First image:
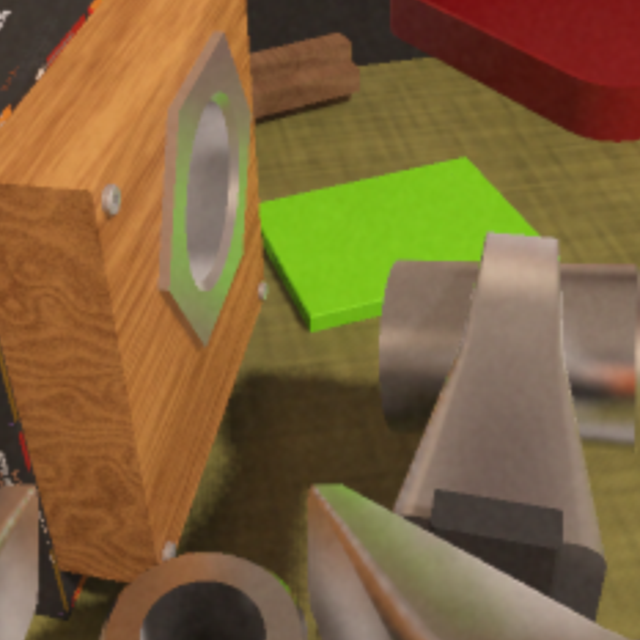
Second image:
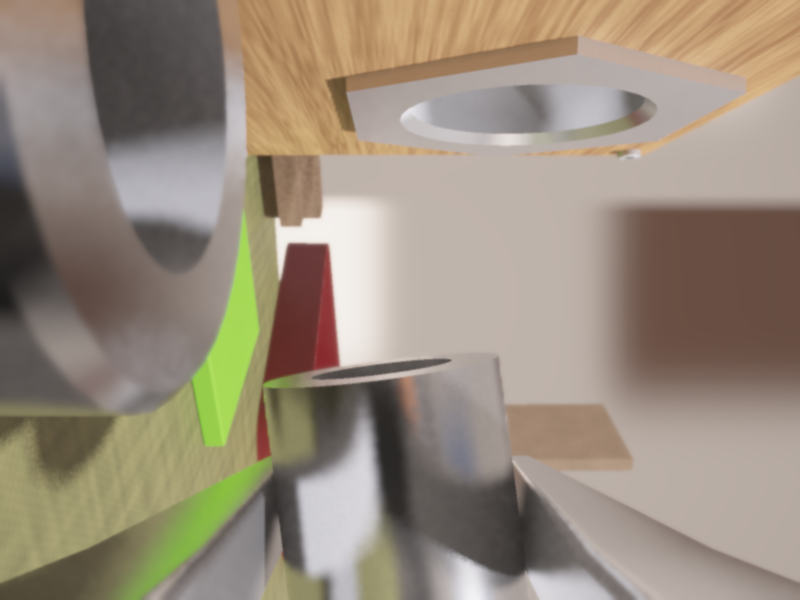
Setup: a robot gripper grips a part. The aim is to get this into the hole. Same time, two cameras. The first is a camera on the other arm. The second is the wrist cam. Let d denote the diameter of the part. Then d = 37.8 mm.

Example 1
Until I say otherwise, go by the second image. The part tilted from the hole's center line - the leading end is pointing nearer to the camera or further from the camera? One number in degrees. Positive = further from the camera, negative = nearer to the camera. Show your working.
Leading end at (381, 368)
30 mm back along its center line: (404, 554)
If it were straight, that would be at (381, 553)
The difference has a component of 2.4 px nearer to the camera
At about 2.52 px/mm, that's 2.4 / 2.52 = 1.0 mm
Its rear end leans asin(1.0 / 30) = 2° that way, so its leading end points further from the camera
Answer: 2

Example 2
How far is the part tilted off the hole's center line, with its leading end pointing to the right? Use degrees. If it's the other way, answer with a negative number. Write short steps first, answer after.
Leading end at (381, 368)
30 mm back along its center line: (404, 554)
If it were straight, that would be at (381, 553)
The difference has a component of 23.6 px to the right
At about 6.19 px/mm, that's 23.6 / 6.19 = 3.8 mm
Its rear end leans asin(3.8 / 30) = 7° that way, so its leading end points to the left
Answer: -7

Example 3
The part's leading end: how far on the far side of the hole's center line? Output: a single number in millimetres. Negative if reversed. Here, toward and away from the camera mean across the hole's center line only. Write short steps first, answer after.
The second image: leading end at (381, 368), hole at (524, 120)
The first image: leading end at (397, 345), hole at (214, 192)
Let g be the gap along the axis, d the offset away from the second image's camera, and s the offset to the right in the second image
s ≈ -24.4 mm
In the second image it looks 37.8 mm out along the axis: 0.97 g + 0.23 d + 0.02 s = 37.8
In the first image it looks 30.4 mm across the axis (down is positive): -0.64 d - 0.77 s = 30.4
Solving: g = 43.8 mm, d = -18.1 mm
Answer: -18.1

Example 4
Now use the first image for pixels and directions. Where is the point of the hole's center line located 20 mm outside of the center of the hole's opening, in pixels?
(301, 199)

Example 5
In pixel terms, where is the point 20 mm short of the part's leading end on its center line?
(492, 350)

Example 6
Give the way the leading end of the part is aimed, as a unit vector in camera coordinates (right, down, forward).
[-0.92, -0.01, 0.39]

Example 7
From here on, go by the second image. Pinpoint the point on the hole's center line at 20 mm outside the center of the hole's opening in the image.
(524, 229)

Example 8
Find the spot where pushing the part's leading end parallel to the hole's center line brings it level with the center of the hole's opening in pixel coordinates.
(381, 96)

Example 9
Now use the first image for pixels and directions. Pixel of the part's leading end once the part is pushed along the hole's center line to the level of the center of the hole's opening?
(206, 323)
